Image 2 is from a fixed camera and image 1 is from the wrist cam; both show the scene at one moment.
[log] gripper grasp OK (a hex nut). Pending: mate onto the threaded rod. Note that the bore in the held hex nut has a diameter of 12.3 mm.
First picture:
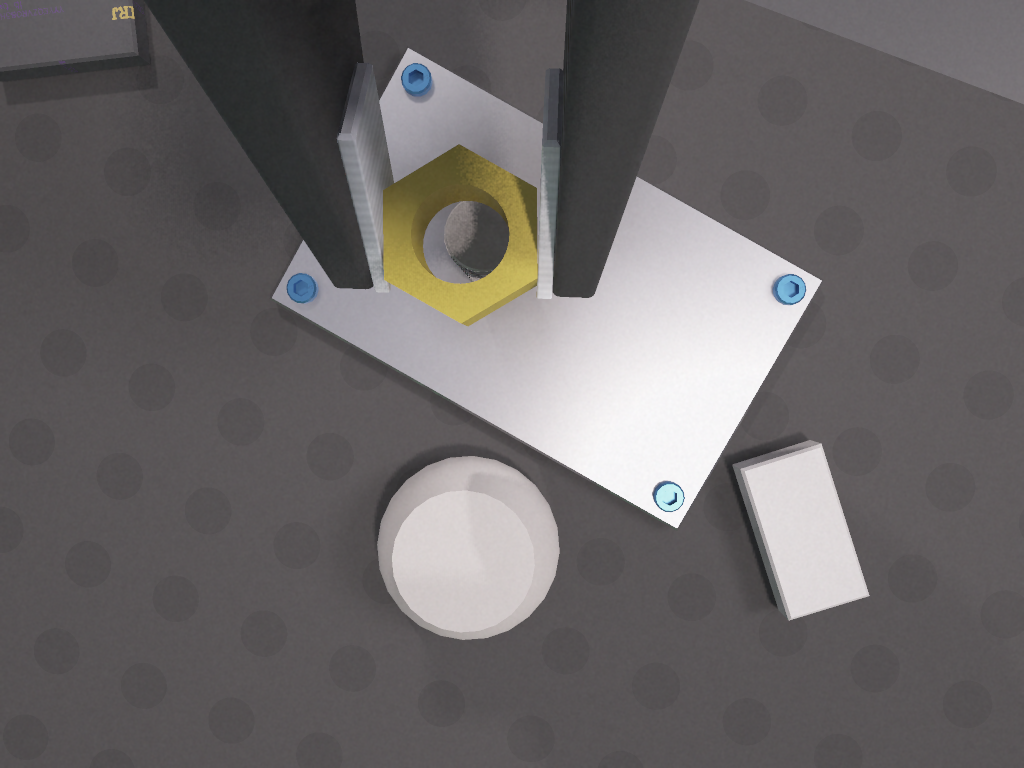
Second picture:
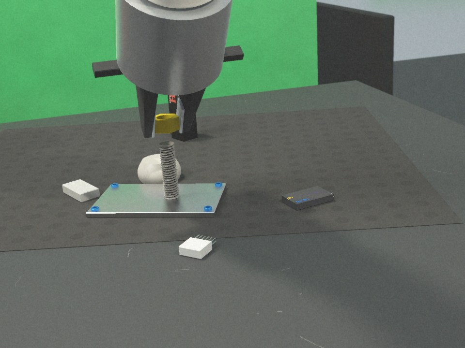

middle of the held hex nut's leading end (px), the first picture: (467, 245)
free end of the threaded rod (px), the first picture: (482, 233)
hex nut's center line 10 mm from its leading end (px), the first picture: (460, 234)
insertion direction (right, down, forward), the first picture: [0.03, -0.04, 1.00]
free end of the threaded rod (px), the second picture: (166, 143)
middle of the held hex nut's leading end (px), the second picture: (165, 129)
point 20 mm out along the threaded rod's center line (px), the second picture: (163, 117)
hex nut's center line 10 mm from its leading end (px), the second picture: (164, 117)
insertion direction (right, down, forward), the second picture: [0.06, 0.94, 0.34]
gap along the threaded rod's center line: 9.5 mm
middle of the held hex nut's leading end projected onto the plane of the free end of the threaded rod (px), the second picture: (166, 141)
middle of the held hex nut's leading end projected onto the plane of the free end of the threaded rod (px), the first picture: (473, 254)
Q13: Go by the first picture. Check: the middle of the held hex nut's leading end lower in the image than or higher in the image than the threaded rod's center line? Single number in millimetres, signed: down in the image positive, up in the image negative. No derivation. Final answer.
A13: 3.2
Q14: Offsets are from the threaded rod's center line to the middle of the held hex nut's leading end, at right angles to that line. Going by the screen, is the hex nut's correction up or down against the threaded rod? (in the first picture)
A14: The correction is up on the screen.
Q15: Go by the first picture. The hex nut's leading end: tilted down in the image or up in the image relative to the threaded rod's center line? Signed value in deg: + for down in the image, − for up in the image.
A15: 0.0
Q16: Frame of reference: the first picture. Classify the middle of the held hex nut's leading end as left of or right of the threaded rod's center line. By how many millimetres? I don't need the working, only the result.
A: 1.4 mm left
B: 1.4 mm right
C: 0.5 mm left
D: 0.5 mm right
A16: A
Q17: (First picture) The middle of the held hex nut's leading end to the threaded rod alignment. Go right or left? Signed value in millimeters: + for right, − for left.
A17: 1.4
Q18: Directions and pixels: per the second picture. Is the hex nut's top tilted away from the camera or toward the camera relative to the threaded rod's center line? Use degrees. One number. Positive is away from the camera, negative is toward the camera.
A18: 0.0
